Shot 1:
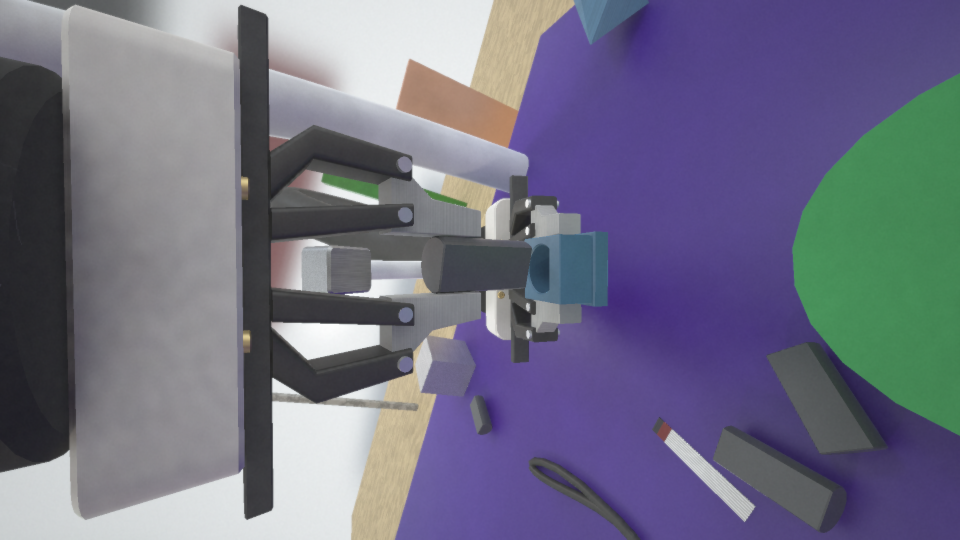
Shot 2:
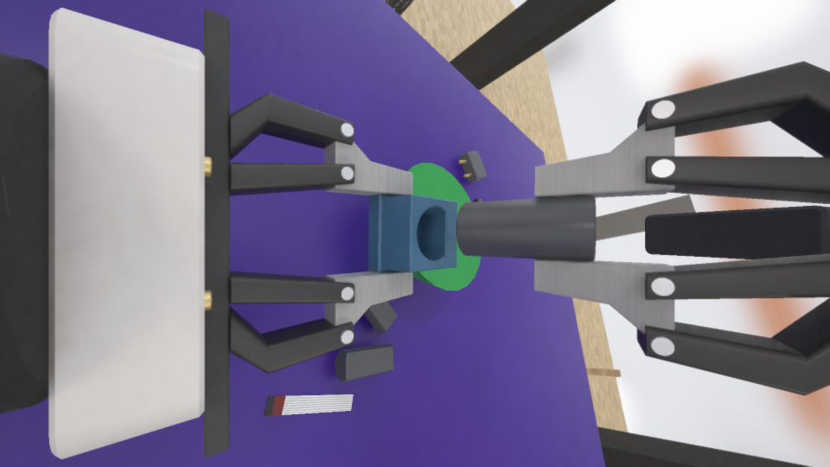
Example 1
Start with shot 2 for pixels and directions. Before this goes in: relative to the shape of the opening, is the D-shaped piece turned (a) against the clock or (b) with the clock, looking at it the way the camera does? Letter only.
b
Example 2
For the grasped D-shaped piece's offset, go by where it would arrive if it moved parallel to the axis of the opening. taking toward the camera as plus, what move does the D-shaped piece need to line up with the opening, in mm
+3.2 mm
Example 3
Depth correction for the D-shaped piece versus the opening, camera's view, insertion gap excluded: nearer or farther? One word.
nearer
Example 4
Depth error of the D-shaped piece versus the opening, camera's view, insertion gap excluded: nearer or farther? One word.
farther
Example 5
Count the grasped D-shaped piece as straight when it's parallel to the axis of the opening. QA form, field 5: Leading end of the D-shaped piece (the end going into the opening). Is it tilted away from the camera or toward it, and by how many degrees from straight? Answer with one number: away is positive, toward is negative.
-14.6°
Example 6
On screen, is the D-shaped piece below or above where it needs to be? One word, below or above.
above
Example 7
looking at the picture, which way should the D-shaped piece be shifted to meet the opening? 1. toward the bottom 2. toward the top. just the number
1
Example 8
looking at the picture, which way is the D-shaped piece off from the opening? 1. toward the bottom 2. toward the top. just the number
2
